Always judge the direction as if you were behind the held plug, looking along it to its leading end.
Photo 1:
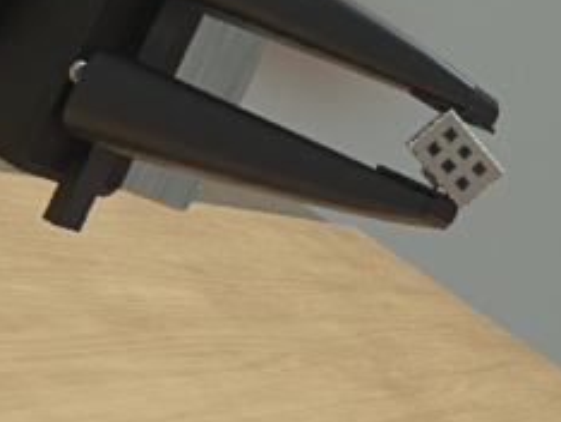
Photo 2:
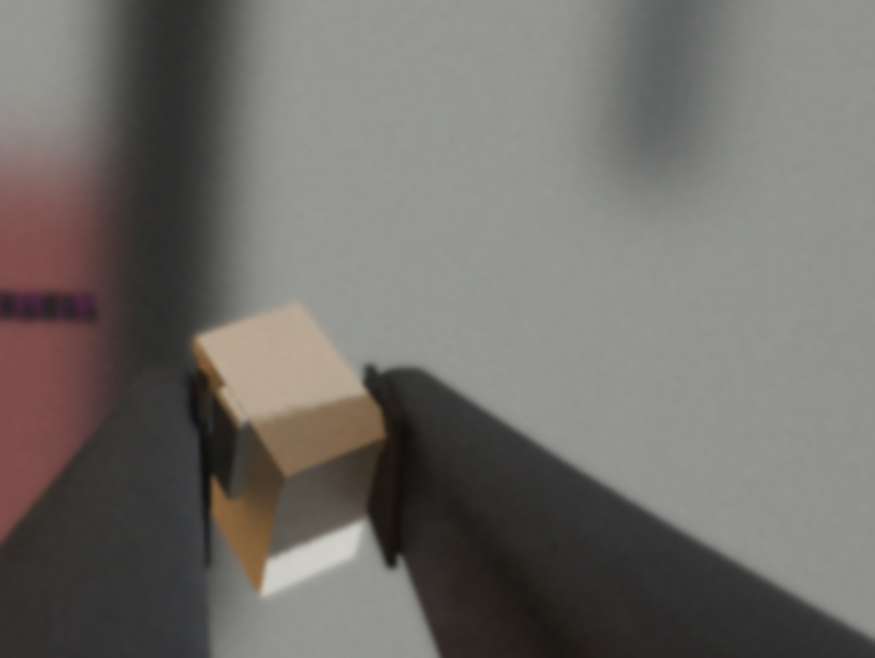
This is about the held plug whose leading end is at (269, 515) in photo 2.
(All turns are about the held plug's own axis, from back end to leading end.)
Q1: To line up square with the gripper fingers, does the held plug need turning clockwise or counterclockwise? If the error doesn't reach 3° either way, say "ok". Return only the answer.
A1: Clockwise
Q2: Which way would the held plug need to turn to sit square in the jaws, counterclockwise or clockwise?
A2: Clockwise
